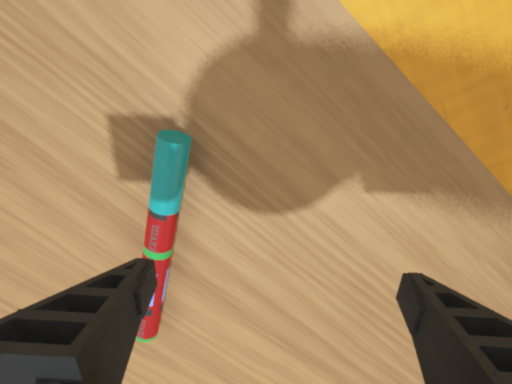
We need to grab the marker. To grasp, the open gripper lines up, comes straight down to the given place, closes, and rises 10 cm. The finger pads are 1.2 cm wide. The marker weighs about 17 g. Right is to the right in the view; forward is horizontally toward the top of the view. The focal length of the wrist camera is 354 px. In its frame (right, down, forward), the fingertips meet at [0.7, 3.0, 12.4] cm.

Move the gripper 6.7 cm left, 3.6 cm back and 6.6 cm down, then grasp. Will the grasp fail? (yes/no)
no

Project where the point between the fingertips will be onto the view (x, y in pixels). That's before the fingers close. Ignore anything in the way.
[157, 243]

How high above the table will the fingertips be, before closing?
0.5 cm

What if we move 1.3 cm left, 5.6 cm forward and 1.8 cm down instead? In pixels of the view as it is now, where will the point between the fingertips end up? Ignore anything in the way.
[240, 104]

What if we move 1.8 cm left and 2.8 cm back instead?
[227, 330]
